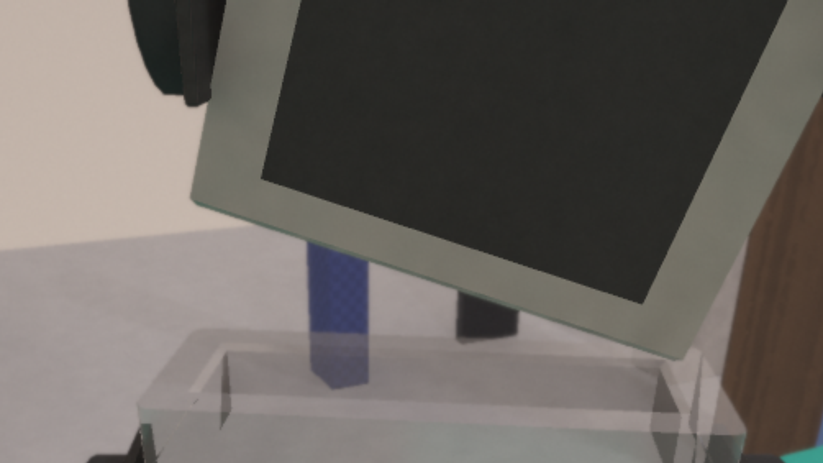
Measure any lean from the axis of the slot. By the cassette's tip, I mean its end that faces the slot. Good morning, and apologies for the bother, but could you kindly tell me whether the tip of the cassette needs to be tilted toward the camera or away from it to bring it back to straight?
Toward
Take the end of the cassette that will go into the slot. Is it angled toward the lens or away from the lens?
Away from the lens
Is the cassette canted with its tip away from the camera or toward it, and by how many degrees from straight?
Tip away from the camera, 2°
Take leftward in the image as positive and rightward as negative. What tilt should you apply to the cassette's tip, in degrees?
-17°
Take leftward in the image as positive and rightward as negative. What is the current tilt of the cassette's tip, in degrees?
17°
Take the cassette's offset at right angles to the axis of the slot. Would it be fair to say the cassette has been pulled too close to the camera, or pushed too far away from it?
pulled
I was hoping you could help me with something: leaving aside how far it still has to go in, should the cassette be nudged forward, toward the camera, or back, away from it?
back
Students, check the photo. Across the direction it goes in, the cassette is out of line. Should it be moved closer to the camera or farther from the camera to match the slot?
Farther
